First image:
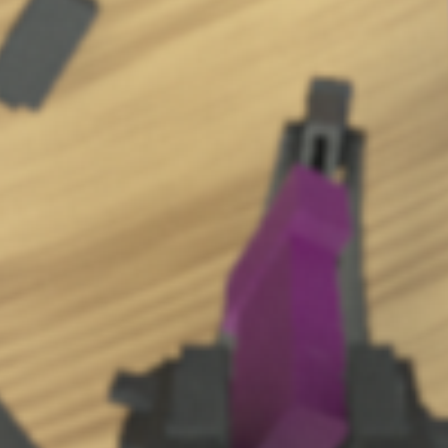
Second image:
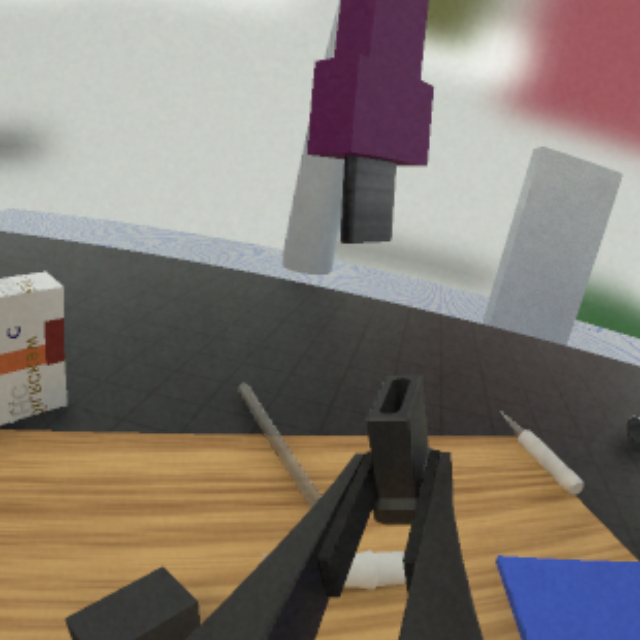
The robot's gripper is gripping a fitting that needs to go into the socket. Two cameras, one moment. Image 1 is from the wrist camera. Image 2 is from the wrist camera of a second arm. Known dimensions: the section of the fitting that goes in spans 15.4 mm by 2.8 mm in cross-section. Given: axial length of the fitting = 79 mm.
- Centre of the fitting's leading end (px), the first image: (284, 193)
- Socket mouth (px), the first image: (317, 165)
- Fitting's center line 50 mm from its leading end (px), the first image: (285, 338)
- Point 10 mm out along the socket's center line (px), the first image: (313, 188)
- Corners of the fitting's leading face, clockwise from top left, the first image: (296, 161), (309, 166), (273, 224), (260, 218)
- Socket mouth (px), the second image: (395, 394)
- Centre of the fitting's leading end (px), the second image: (367, 242)
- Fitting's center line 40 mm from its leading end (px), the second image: (382, 44)
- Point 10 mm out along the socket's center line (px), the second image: (390, 346)
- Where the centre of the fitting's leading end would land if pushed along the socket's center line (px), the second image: (381, 377)
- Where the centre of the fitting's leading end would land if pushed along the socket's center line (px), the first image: (300, 126)

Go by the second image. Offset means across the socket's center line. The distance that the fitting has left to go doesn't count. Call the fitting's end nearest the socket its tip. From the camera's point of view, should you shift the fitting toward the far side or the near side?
The near side

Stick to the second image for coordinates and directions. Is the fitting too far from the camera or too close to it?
Too far from the camera, by 10.0 mm.

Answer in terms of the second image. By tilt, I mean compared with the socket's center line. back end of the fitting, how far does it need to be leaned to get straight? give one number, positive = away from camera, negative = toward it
-4°

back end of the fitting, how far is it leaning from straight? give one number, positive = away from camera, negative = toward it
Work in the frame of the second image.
+4°

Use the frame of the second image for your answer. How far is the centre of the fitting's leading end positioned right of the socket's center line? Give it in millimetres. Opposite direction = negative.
-2.5

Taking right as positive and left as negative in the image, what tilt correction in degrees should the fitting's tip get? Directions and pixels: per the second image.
8°

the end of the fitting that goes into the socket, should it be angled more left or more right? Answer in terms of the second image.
right

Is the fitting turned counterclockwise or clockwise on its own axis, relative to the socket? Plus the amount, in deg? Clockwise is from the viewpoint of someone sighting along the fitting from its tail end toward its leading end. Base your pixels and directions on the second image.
Clockwise, 22°
